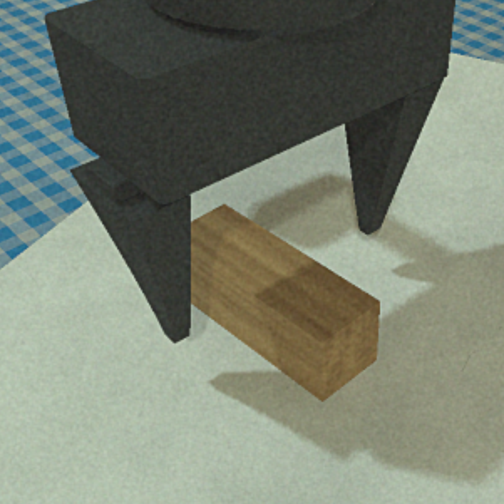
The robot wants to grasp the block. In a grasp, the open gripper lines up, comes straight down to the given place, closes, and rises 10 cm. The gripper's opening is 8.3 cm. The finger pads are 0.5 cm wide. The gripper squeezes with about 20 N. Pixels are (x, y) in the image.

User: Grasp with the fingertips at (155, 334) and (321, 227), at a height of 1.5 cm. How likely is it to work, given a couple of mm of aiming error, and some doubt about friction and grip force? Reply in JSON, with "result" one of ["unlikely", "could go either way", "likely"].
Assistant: {"result": "likely"}
